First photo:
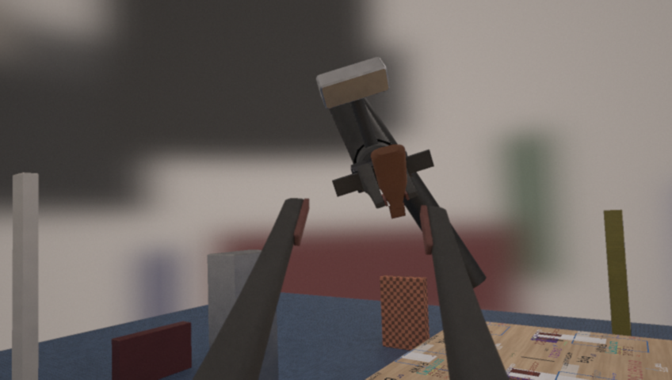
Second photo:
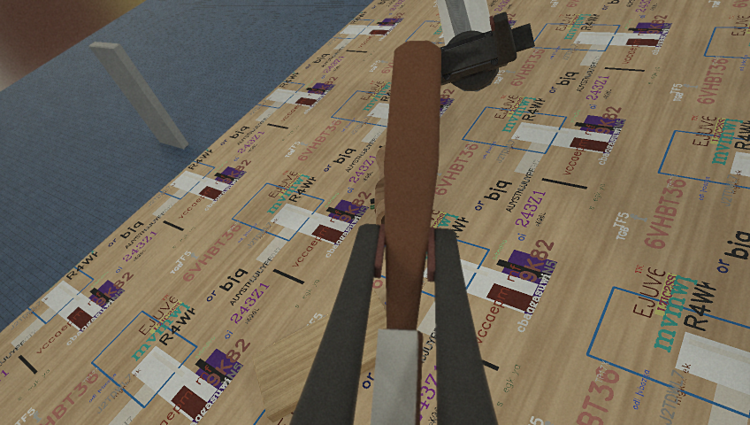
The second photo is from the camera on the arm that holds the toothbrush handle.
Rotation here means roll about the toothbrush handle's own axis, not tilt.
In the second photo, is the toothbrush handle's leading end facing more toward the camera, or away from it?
away
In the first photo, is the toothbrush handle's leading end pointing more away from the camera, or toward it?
toward
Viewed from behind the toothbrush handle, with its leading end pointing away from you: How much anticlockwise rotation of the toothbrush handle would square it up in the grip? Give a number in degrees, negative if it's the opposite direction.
-5
